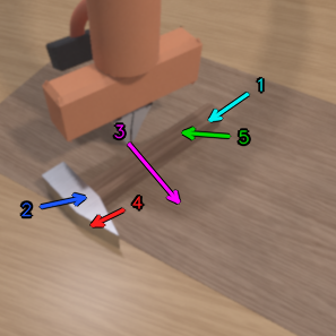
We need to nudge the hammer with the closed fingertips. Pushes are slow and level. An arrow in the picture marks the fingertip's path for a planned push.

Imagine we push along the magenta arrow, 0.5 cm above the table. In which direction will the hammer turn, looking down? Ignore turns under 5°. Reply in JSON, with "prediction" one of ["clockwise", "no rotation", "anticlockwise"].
{"prediction": "clockwise"}
